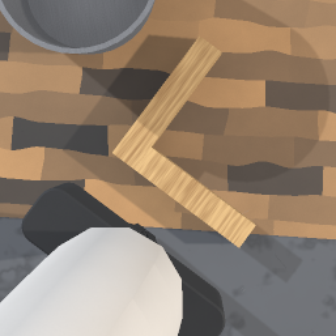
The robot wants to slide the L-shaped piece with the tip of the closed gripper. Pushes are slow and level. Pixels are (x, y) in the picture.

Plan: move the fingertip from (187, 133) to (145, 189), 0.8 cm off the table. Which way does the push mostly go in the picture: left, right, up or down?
down

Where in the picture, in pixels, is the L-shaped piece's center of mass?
(180, 146)

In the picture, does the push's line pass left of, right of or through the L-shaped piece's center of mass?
Through it

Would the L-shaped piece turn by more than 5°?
No
